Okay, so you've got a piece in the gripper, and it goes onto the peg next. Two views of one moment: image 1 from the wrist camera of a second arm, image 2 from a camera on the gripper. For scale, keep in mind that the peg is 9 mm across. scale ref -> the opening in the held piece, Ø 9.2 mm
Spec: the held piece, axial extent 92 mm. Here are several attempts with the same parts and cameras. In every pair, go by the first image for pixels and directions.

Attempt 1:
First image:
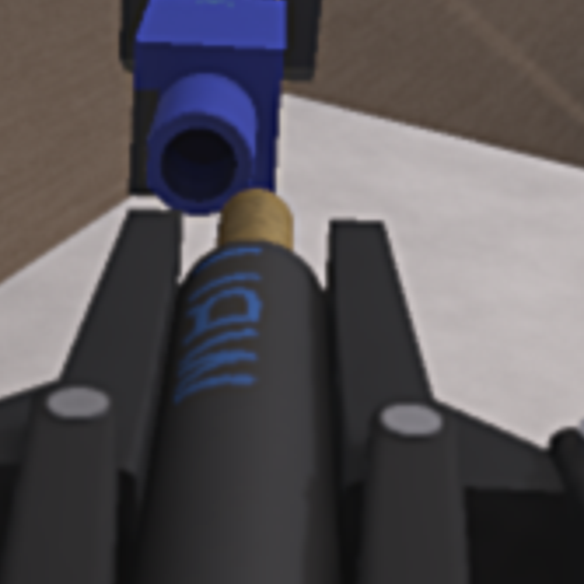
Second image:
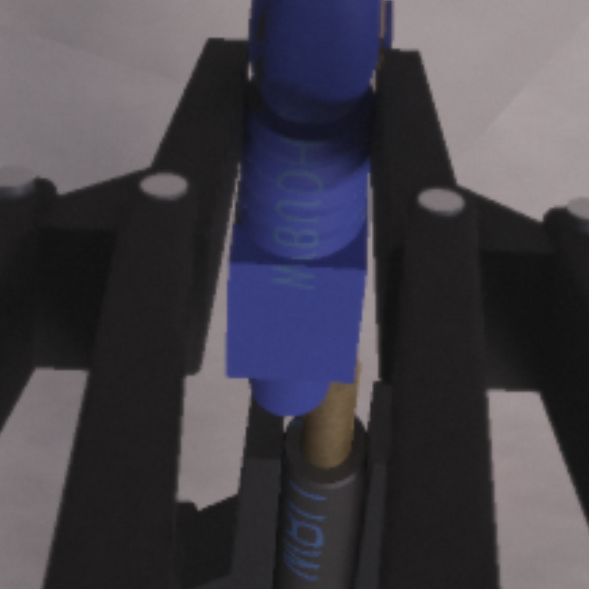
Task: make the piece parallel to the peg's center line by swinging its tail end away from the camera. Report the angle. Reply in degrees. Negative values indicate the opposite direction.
0

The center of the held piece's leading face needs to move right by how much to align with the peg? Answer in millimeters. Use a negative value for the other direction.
7

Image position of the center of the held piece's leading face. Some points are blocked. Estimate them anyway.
[198, 164]

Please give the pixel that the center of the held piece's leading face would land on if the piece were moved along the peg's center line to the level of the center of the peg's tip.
[196, 178]

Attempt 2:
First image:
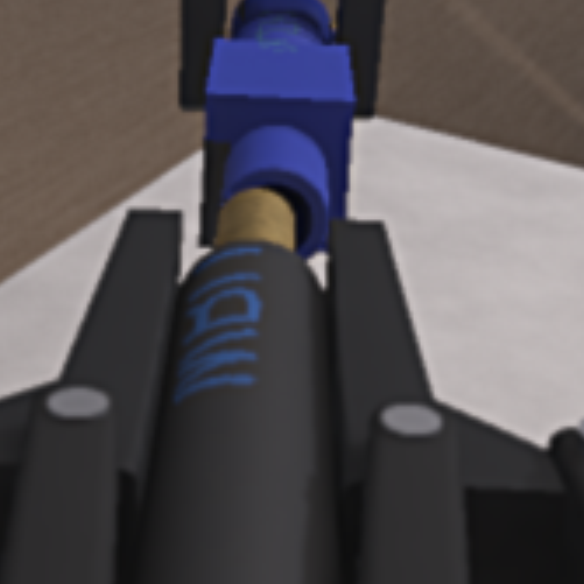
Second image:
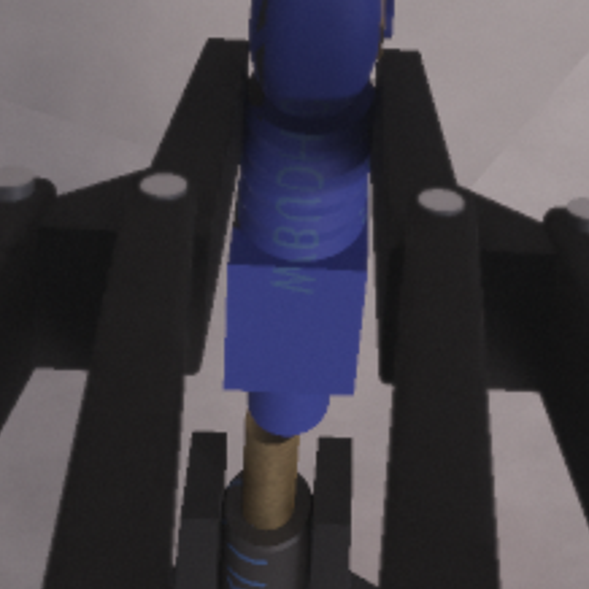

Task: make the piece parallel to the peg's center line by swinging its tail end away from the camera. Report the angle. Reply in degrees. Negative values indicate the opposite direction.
0

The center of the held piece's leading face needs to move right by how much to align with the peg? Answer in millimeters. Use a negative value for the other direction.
-2

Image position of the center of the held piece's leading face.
[274, 220]

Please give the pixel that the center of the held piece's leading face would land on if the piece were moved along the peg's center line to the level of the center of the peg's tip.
[274, 233]

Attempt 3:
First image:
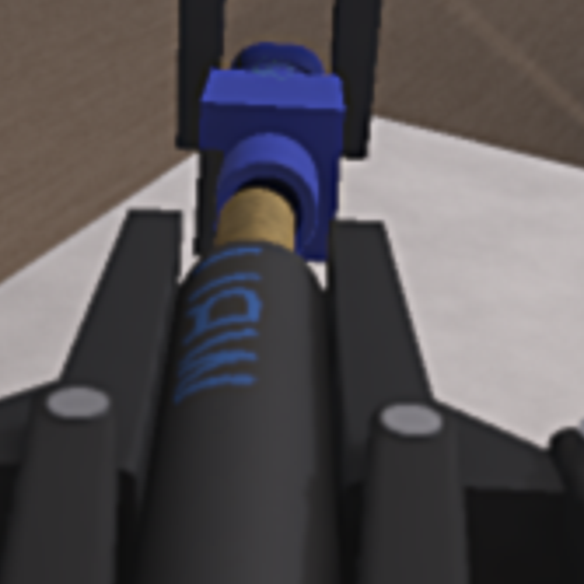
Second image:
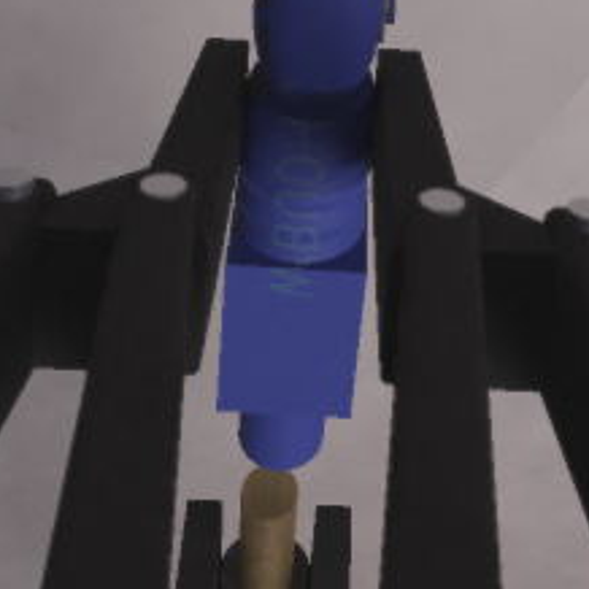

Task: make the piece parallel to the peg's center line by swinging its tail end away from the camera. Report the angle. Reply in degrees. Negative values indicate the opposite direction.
-7

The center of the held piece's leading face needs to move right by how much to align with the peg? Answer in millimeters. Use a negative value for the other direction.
-1

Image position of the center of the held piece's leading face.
[265, 212]

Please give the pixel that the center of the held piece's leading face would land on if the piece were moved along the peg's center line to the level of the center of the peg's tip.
[264, 246]

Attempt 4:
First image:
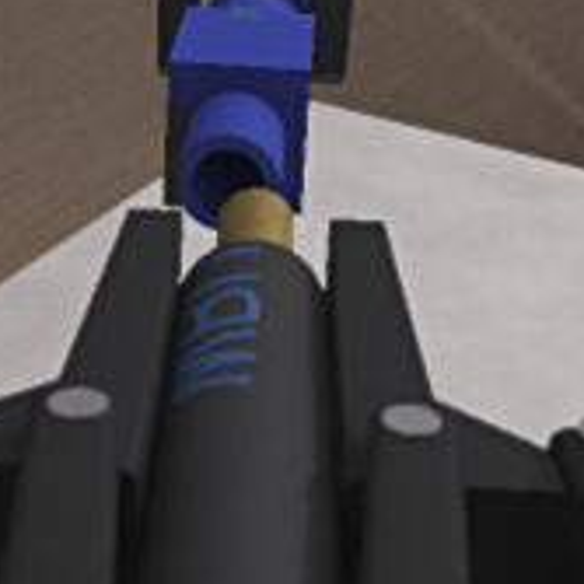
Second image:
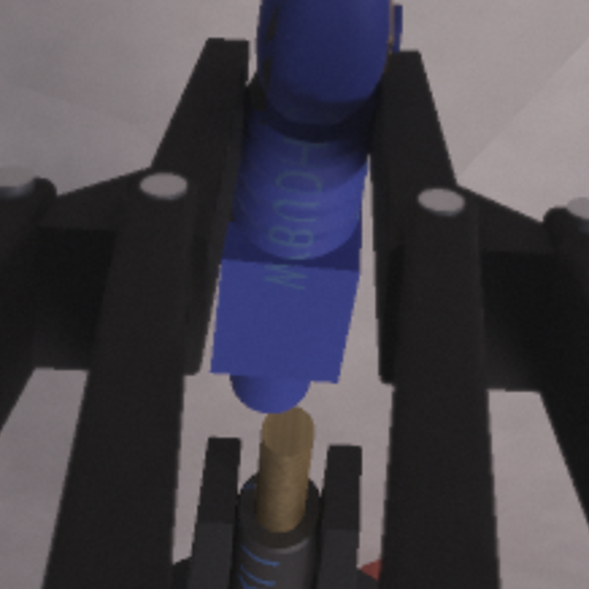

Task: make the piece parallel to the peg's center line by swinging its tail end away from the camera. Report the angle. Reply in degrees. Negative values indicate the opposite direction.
2

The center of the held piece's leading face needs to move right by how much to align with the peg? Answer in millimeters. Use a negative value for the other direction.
4

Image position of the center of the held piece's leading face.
[227, 184]

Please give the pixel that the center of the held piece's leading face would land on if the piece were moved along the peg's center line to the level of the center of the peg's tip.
[222, 226]

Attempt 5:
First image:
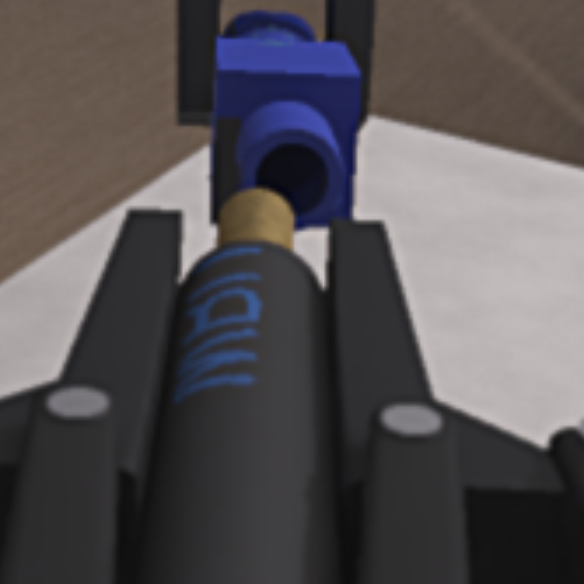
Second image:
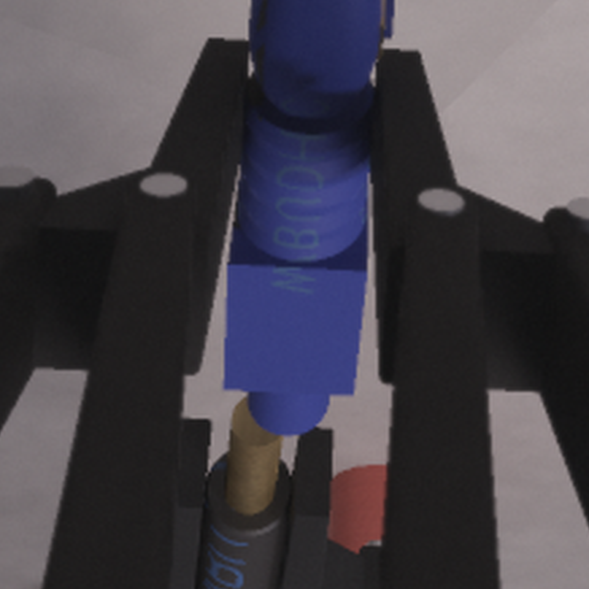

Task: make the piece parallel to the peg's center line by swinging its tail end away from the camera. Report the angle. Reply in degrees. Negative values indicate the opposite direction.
-6

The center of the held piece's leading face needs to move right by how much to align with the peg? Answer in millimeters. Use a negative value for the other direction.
-4

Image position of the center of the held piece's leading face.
[292, 179]

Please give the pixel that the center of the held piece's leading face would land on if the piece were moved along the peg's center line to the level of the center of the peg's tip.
[292, 211]

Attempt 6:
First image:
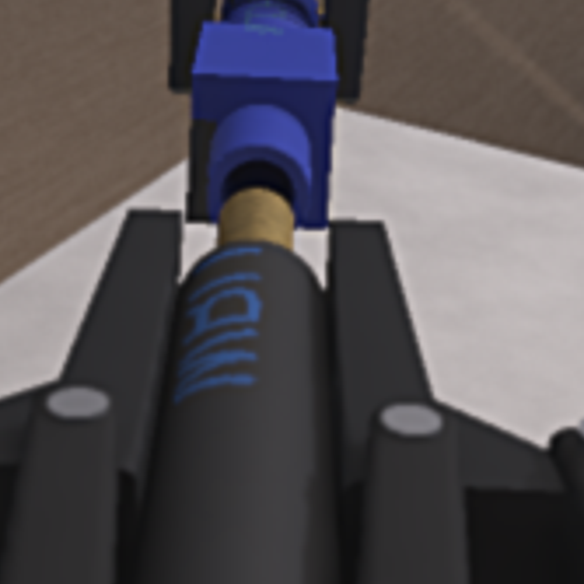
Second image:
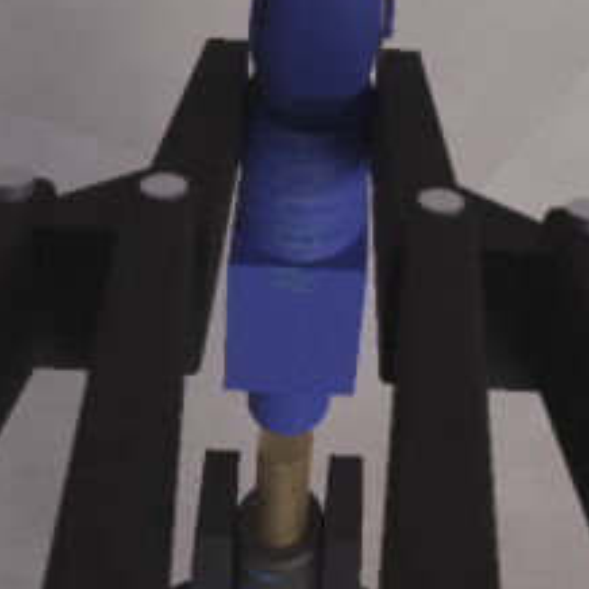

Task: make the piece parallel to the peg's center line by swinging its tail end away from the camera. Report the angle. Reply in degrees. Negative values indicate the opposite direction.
0

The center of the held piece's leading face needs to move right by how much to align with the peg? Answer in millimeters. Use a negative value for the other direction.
0

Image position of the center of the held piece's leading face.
[257, 195]

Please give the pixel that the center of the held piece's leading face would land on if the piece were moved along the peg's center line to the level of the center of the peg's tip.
[255, 226]
